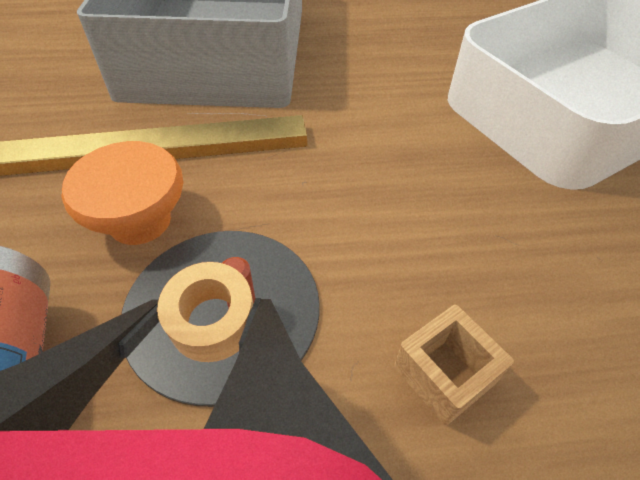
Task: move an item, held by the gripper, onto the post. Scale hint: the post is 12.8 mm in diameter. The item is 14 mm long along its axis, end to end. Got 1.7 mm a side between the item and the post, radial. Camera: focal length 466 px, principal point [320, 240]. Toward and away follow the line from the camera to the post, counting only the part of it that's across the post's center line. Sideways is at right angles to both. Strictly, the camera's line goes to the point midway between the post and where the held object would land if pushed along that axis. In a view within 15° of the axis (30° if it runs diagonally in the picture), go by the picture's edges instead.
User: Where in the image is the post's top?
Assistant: [233, 266]

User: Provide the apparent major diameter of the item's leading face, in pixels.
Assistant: 89

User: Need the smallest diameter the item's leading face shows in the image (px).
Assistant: 76

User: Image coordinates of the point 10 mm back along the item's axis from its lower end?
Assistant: [207, 307]

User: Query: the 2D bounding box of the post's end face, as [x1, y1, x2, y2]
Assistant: [222, 258, 244, 276]

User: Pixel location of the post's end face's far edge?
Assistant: [231, 258]

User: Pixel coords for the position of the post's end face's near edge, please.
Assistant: [236, 275]

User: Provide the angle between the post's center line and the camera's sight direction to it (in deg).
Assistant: 36

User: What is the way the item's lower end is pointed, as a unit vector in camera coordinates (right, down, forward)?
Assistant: [-0.02, 0.55, 0.83]

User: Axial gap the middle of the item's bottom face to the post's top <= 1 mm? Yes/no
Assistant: no

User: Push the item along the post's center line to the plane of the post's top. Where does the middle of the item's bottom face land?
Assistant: [219, 340]

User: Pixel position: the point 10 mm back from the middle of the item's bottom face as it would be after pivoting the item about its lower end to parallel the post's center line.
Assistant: [207, 305]

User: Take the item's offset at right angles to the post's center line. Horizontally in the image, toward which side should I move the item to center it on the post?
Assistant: The right.

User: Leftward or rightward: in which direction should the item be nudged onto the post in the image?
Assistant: Rightward

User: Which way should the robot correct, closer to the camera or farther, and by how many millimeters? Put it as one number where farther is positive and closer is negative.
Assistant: +30.1 mm

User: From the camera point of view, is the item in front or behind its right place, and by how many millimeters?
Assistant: In front, 30.1 mm

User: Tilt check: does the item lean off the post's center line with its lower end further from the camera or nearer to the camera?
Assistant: further
